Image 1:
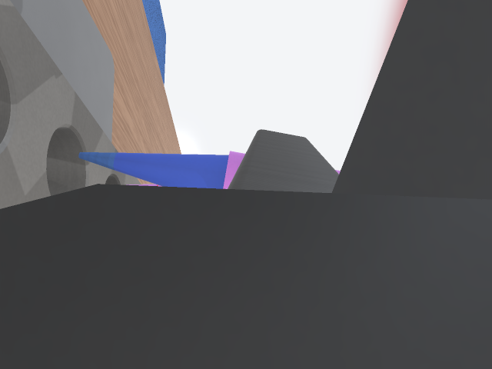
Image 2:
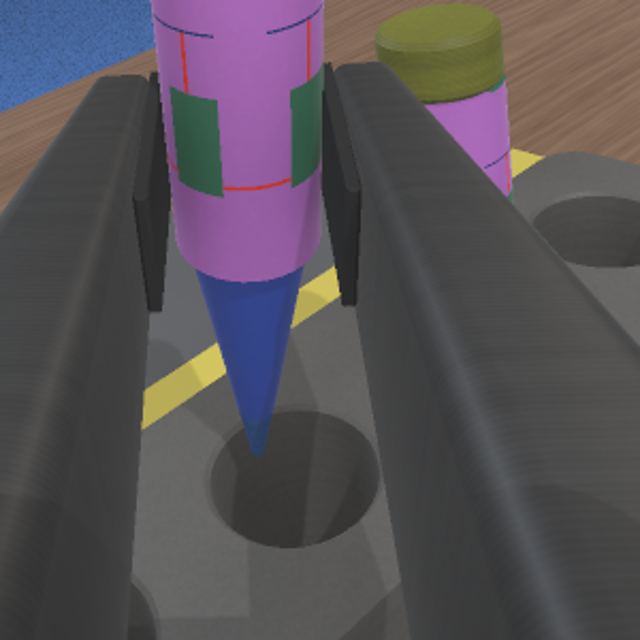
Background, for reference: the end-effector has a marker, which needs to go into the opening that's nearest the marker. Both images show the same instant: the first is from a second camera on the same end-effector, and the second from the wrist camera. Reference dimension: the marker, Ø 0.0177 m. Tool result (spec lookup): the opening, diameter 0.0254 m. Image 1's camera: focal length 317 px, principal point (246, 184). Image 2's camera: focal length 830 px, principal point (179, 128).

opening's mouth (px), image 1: (70, 170)
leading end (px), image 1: (80, 155)
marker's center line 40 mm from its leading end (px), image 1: (217, 179)
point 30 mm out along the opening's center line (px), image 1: (175, 169)
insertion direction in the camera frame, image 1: [-1.00, 0.02, -0.09]
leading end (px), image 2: (258, 451)
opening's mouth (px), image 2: (292, 469)
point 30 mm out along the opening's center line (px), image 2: (255, 307)
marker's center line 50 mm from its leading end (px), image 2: (245, 179)
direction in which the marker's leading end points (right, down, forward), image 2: [0.08, 0.84, 0.53]
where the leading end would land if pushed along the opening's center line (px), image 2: (262, 467)
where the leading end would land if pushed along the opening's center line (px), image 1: (68, 155)
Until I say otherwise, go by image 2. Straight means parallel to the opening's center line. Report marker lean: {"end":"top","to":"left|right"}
{"end":"top","to":"right"}
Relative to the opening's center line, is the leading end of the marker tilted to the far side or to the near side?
far side
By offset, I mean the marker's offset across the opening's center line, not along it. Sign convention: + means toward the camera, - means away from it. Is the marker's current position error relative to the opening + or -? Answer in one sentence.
The error is -.
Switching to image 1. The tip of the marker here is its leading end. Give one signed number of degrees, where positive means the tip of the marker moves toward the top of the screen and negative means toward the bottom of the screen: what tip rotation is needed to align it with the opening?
-11
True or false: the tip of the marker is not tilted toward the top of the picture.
False
